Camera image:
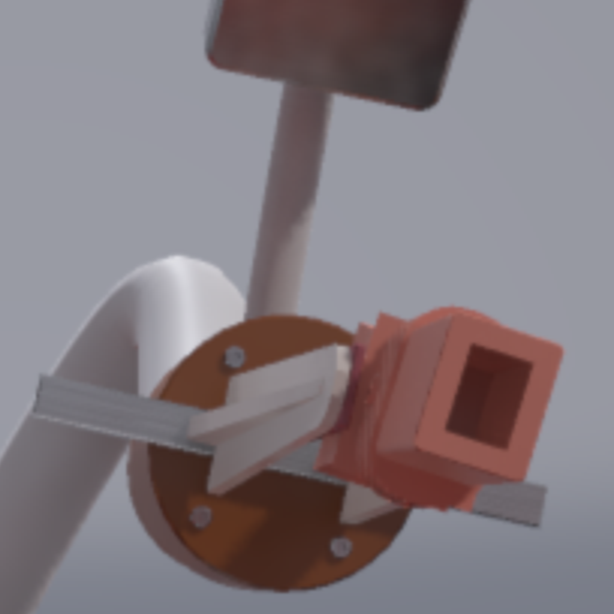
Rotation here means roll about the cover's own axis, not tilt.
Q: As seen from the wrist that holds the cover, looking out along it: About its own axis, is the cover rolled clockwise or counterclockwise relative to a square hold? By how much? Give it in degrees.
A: Counterclockwise, 5°
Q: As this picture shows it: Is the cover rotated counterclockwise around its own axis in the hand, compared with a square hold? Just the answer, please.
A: No
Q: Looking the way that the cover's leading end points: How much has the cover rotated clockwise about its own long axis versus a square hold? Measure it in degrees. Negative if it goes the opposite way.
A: -5
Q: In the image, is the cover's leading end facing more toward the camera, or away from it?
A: Toward
